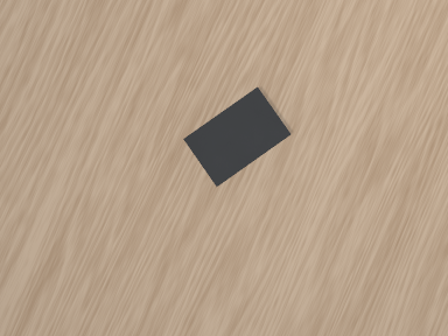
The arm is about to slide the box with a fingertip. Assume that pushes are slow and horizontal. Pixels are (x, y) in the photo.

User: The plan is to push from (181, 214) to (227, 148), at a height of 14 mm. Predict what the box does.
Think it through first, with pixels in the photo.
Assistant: In the photo, it goes mostly up.
The center of mass is at (237, 136).
The push's line passes through the center of mass.
Pushing up, through the center of mass, slides it with almost no turn.
Answer: It slides along with almost no turn.
